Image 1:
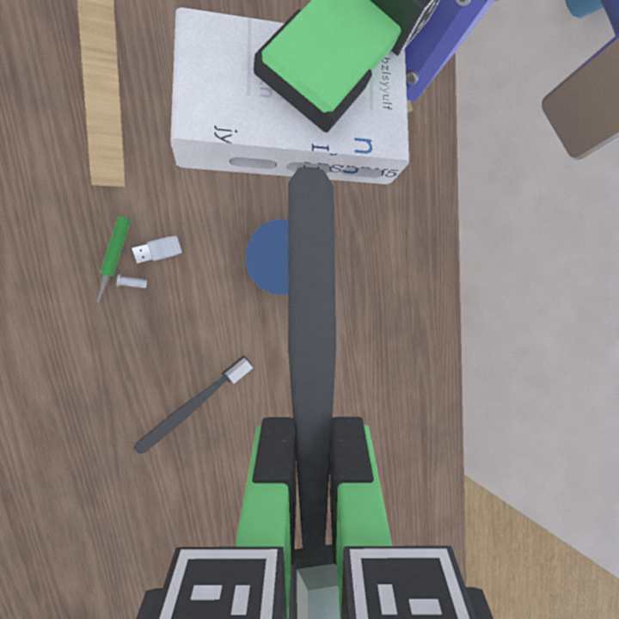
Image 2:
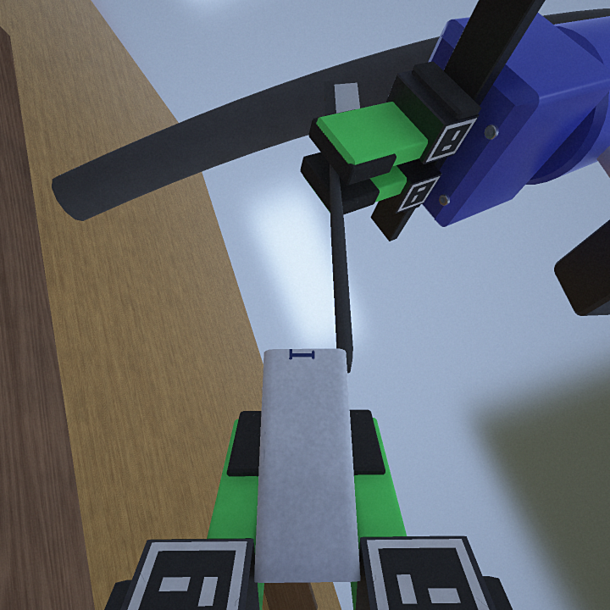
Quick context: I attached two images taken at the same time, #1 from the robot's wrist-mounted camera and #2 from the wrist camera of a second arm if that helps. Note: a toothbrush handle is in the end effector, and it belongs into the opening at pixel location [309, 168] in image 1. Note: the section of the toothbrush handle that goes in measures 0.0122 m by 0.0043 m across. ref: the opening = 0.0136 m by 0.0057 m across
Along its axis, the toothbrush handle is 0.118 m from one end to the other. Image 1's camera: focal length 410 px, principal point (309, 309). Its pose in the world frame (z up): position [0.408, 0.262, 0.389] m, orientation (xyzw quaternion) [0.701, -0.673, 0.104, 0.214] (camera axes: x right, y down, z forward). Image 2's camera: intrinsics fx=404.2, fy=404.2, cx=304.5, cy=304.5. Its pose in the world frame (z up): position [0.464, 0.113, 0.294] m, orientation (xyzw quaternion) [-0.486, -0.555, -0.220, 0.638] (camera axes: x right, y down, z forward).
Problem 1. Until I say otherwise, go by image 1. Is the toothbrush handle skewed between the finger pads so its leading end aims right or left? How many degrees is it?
0°
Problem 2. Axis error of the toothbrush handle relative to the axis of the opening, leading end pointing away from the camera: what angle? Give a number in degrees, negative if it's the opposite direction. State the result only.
0
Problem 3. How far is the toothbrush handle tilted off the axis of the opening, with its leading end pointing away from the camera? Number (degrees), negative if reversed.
0
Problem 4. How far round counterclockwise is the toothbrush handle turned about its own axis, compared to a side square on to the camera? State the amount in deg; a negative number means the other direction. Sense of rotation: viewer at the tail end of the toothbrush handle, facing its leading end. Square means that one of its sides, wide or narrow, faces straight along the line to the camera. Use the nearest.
-16
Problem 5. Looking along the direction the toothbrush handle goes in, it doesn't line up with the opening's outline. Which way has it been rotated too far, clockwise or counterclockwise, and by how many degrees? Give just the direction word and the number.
clockwise 4
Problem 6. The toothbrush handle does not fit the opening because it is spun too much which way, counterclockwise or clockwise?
clockwise
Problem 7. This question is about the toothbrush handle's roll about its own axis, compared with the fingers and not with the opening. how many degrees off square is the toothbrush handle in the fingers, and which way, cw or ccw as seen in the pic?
16° cw
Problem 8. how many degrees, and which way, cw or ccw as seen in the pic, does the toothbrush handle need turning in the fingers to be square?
16° ccw
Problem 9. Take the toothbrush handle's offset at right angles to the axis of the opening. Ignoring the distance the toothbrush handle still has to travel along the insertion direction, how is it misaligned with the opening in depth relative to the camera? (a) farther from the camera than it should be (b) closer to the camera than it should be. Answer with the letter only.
b
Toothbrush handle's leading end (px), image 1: (310, 170)
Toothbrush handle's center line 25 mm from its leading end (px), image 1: (311, 264)
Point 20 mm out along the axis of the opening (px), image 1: (310, 234)
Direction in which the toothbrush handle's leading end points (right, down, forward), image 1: [-0.01, -0.99, 0.13]
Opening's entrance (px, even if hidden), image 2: (298, 392)
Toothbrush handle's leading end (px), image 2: (345, 368)
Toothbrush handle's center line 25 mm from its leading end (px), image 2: (340, 287)
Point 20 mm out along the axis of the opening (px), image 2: (298, 321)
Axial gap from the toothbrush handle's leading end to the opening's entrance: 0.0069 m
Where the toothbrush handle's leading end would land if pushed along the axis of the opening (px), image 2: (347, 394)
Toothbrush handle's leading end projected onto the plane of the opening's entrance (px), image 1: (310, 145)
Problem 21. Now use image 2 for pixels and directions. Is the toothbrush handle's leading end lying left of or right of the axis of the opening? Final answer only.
Right
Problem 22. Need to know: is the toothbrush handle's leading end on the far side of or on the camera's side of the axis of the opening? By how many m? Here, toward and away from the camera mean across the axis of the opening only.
0.0026 m to the far side
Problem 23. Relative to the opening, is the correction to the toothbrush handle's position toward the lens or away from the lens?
Toward the lens
